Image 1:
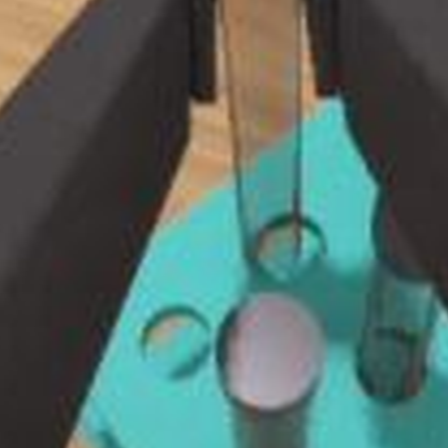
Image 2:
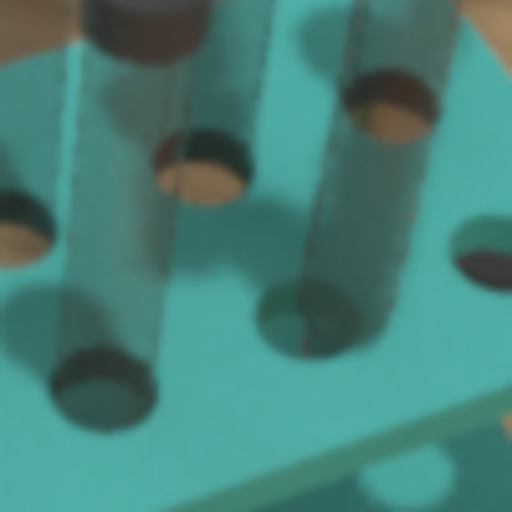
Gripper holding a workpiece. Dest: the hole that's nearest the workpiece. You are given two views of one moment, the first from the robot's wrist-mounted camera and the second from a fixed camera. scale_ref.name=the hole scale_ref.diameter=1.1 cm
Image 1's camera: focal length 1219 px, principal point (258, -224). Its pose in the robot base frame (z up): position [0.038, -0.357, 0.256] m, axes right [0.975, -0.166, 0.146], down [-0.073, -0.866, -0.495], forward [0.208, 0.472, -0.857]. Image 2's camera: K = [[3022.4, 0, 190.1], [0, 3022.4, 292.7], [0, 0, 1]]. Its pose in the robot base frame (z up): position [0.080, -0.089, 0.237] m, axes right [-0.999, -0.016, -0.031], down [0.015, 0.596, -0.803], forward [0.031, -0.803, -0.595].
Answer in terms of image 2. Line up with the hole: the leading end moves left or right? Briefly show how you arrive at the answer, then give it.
Leading end at (343, 310), hole at (307, 319)
Gap along the axis ≈ 1.5 mm
Pushed straight in, it lands at (341, 319)
Its miss has a component of 33.2 px right
Scale that way ≈ 9.96 px/mm
Offset = 33.2 / 9.96 = 3.3 mm
Final answer: left
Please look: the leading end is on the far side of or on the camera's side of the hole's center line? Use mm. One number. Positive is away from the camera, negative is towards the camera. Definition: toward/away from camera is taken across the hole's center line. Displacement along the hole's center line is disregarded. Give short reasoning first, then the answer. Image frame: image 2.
Image 2: leading end at (343, 310), hole at (307, 319)
Image 1: leading end at (271, 248), hole at (292, 246)
Let g be the gap along the axis, d the offset away from image 2's camera, and s the offset to the right in image 2
s ≈ 3.3 mm
In image 2 it looks 1.6 mm out along the axis: 0.65 g + 0.76 d - 0.01 s = 1.6
In image 1 it looks -0.5 mm out along the axis: 0.35 g - 0.93 d - 0.06 s = -0.5
Solving: g = 1.5 mm, d = 0.9 mm
Final answer: 0.9
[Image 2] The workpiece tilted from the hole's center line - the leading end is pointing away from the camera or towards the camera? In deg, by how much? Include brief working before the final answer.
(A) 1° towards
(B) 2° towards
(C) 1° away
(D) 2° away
Leading end at (343, 310)
30 mm back along its center line: (385, 112)
If it were straight, that would be at (383, 102)
The difference has a component of 8.6 px towards the camera
At about 7.7 px/mm, that's 8.6 / 7.7 = 1.1 mm
Its rear end leans asin(1.1 / 30) = 2° that way, so its leading end points away from the camera
Final answer: D
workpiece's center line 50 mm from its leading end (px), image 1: (264, 88)
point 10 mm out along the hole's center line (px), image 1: (292, 221)
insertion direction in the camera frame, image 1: [0.01, 0.66, 0.75]
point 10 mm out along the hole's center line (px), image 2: (319, 254)
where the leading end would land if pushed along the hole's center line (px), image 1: (271, 252)
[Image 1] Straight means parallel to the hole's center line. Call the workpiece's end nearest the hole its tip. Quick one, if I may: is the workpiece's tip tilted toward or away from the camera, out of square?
Toward
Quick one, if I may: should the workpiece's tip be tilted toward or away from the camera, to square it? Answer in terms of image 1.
Away
